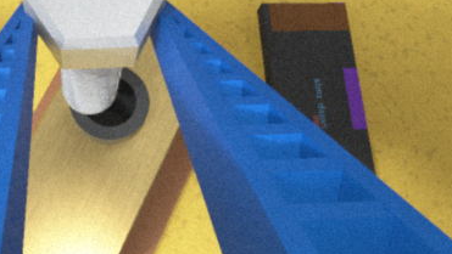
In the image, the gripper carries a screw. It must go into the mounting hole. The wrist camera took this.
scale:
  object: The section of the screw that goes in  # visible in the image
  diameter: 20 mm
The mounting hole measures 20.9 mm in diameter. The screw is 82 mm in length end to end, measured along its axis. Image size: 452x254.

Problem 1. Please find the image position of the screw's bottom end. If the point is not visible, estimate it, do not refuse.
[89, 89]
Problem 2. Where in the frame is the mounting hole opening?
[109, 100]
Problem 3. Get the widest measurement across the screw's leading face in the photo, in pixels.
49
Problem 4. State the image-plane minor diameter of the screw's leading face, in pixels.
47
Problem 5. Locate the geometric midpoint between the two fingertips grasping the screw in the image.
[92, 16]
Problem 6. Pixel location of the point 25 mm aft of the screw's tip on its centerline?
[91, 66]
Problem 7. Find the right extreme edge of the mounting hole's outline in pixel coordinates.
[136, 103]
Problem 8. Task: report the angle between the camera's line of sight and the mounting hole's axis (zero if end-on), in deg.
18
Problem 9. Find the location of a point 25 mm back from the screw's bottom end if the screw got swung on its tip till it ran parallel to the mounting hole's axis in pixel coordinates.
[90, 64]
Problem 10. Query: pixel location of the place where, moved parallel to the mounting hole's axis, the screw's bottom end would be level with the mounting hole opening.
[89, 100]
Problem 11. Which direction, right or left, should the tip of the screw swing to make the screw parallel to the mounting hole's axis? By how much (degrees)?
0°
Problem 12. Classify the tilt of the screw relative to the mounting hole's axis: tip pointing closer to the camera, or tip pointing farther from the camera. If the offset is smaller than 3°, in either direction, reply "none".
none
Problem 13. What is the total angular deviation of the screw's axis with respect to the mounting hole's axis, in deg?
1
